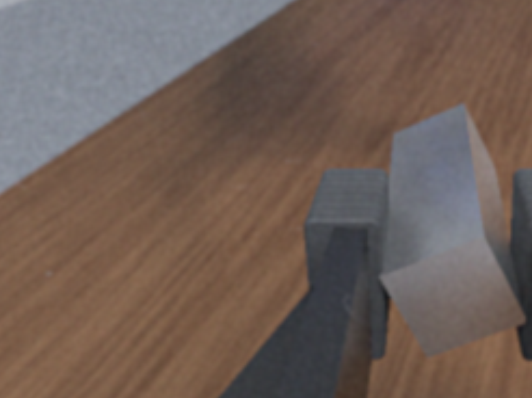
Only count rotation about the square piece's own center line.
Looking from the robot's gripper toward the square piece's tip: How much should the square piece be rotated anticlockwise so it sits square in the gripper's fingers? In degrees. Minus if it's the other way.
-25
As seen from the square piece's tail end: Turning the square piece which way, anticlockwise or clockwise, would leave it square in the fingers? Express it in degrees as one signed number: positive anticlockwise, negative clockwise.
-25
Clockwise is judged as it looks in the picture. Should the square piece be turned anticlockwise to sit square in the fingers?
No
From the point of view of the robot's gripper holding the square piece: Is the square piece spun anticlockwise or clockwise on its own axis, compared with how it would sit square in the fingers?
Anticlockwise
